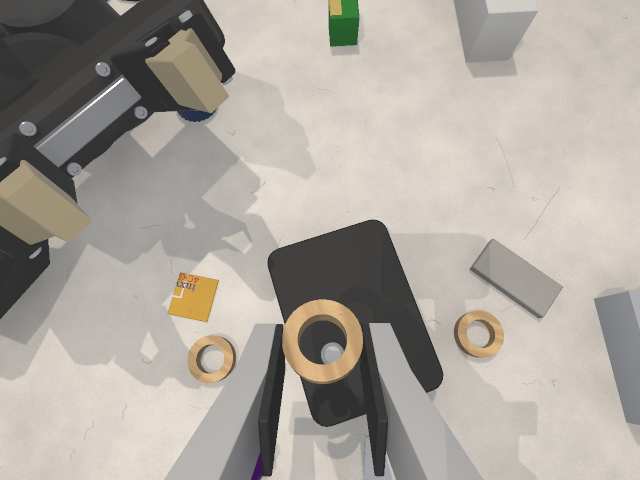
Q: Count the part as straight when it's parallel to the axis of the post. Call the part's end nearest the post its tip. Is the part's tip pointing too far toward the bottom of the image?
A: Yes
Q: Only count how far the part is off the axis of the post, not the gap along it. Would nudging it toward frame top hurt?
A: Yes
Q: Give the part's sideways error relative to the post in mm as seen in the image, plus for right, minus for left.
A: -3 mm
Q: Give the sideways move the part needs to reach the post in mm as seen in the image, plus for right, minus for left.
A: +3 mm
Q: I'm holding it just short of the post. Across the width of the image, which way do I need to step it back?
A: To the right.
